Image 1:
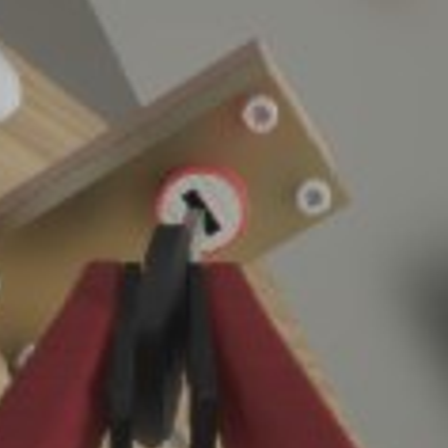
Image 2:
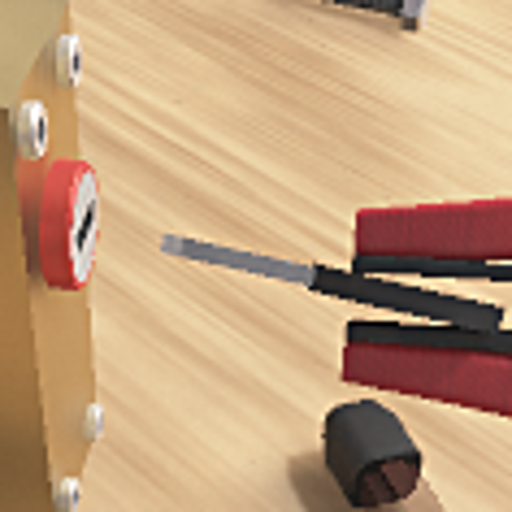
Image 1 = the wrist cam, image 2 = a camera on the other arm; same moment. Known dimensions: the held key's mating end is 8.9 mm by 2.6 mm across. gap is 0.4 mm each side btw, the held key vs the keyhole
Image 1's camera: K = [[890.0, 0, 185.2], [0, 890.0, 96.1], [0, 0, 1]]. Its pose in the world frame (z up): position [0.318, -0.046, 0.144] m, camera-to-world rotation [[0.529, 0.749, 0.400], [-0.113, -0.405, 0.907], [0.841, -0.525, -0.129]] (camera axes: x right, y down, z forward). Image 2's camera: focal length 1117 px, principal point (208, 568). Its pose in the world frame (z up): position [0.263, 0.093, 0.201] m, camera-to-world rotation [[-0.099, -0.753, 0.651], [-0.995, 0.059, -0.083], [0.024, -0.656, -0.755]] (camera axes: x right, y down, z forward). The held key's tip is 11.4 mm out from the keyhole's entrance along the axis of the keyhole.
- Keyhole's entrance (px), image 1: (201, 212)
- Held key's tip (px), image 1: (196, 226)
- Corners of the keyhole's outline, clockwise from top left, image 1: (179, 195), (194, 186), (222, 228), (207, 237)
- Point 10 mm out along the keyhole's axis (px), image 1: (200, 231)
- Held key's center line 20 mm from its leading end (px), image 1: (179, 279)
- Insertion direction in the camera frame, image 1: [0.03, -0.20, 0.98]
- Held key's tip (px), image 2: (163, 242)
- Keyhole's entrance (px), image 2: (84, 227)
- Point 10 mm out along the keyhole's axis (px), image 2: (155, 235)
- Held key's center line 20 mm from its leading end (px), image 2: (304, 274)
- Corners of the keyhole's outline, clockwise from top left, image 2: (92, 198), (93, 219), (77, 257), (76, 236)
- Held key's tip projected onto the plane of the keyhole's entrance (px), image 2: (82, 233)
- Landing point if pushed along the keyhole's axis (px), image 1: (197, 205)
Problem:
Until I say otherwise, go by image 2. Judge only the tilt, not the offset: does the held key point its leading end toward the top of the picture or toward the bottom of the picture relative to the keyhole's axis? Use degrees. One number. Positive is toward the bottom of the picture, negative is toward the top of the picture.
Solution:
-6
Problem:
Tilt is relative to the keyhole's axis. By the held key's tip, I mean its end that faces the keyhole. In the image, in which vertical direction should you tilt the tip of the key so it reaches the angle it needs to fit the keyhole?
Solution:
Down
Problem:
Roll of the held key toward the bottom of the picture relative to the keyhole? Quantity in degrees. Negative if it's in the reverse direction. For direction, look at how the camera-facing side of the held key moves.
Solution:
-33
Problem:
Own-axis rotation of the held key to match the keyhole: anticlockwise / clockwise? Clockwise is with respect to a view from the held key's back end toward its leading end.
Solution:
Anticlockwise
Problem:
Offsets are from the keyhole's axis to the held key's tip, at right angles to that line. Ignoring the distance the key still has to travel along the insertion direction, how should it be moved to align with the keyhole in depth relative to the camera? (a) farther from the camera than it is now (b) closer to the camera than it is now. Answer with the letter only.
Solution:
a
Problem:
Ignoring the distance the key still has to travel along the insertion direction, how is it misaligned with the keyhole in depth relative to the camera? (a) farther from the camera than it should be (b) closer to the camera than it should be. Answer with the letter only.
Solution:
b
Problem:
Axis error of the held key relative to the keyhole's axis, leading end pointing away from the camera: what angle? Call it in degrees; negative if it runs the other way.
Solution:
-4
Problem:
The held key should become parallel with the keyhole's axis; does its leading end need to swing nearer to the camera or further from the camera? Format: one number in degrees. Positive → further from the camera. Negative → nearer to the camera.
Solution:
4
